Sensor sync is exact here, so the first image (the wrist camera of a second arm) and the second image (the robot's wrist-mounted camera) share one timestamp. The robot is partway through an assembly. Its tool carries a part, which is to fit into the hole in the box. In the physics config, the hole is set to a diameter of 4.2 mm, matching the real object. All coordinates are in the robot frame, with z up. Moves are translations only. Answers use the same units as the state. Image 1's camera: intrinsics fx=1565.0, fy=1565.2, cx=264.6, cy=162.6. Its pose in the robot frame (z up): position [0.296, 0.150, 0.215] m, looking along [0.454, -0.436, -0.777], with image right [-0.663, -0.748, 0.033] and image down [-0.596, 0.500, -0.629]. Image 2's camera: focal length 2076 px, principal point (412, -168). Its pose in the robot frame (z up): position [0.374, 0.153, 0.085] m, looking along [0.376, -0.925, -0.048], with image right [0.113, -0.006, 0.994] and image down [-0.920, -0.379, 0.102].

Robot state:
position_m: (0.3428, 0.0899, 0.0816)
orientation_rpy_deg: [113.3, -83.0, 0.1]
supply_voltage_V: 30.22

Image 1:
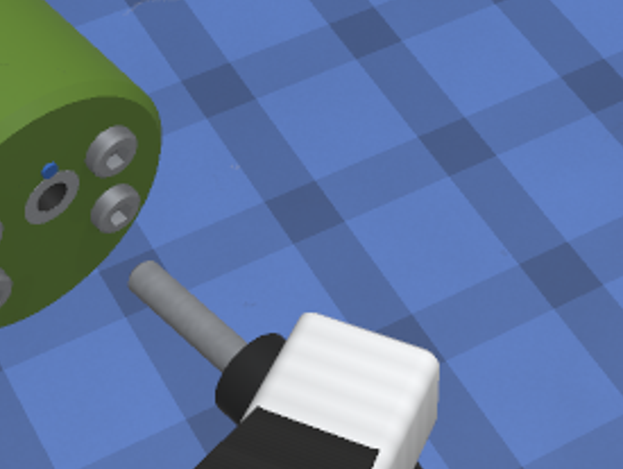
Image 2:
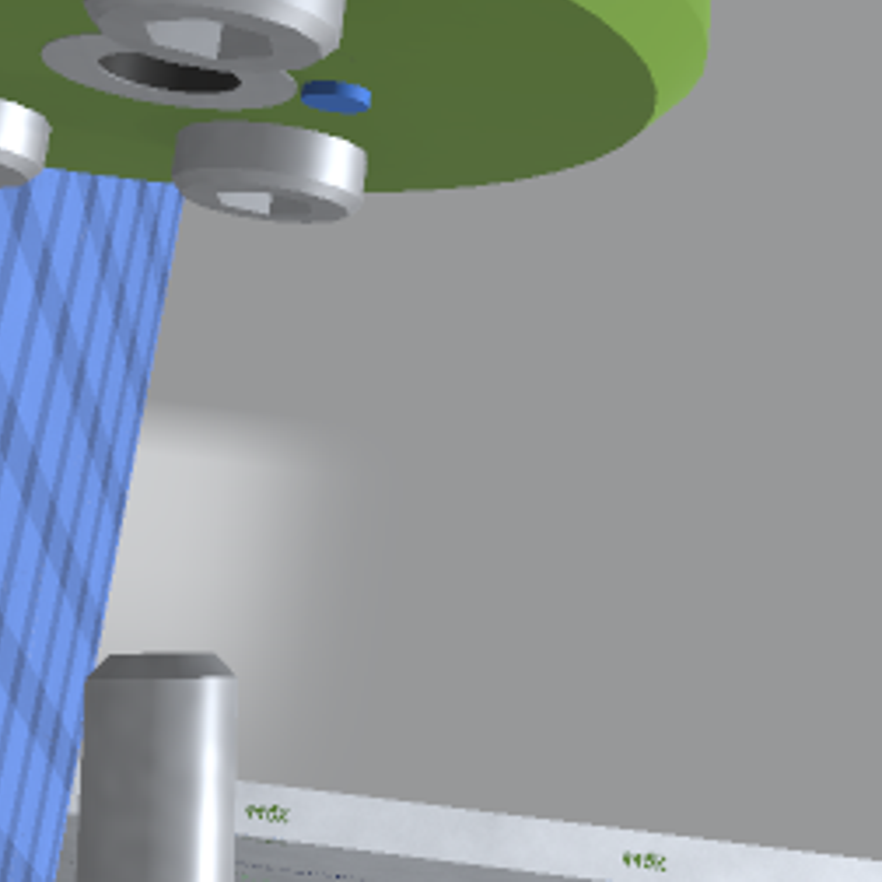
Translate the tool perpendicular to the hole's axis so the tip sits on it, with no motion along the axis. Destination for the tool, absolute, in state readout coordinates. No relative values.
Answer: (0.3428, 0.0900, 0.0793)
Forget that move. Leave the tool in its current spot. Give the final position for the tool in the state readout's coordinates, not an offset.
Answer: (0.3428, 0.0899, 0.0816)
